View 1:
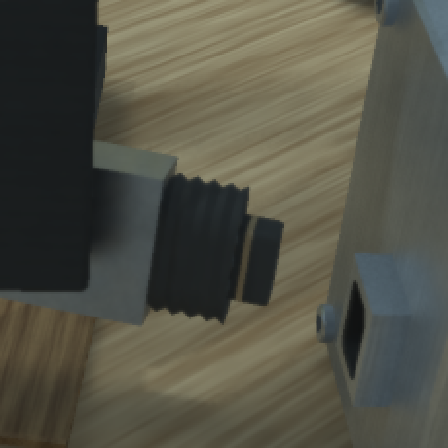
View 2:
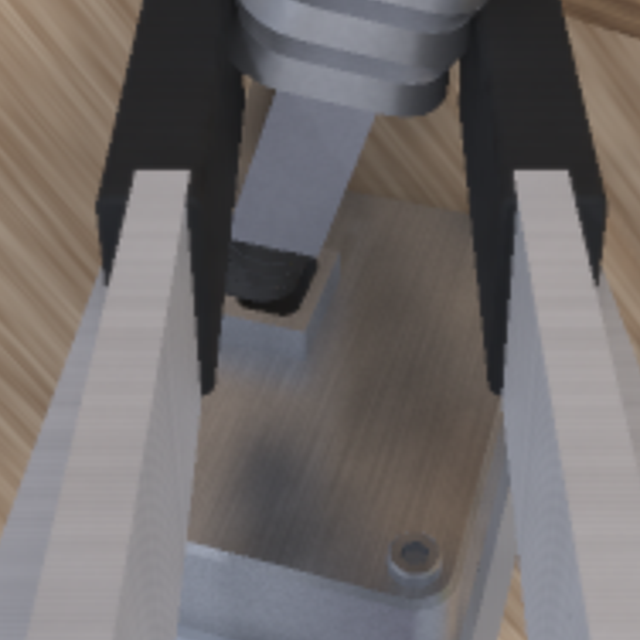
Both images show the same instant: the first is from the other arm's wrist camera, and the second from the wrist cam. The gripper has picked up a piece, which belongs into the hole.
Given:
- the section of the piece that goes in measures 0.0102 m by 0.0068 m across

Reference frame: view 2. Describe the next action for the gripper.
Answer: Swing the piece's tail end 16° left and 7° farther from the camera, pivoting on its leading end. Turn it 16° clockwise, as seen from its tail end. Move the piece 4.1 mm right and 10.6 mm farther from the camera. Then slide it straight in.
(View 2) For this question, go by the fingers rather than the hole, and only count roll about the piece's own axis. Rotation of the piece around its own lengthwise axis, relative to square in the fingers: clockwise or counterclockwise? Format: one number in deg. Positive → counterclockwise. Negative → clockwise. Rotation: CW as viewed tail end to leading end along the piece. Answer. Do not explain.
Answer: -1
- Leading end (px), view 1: (276, 264)
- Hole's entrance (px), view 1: (353, 330)
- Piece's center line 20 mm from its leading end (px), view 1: (126, 234)
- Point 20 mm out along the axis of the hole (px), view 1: (208, 330)
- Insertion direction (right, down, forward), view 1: [0.99, 0.00, 0.16]
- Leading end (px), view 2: (246, 269)
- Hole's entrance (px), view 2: (277, 280)
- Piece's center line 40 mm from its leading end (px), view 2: (331, 35)
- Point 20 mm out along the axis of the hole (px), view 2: (274, 167)
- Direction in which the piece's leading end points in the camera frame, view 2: [-0.28, 0.77, 0.57]
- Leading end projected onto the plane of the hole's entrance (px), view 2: (249, 338)
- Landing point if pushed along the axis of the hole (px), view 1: (367, 265)
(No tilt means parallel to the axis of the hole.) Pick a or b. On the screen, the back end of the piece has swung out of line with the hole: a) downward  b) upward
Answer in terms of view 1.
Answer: b
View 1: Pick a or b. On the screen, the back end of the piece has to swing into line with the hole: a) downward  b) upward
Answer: a
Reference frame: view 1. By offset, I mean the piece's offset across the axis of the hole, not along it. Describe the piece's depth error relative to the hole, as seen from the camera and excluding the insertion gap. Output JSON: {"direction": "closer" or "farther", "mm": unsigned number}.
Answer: {"direction": "closer", "mm": 7.2}
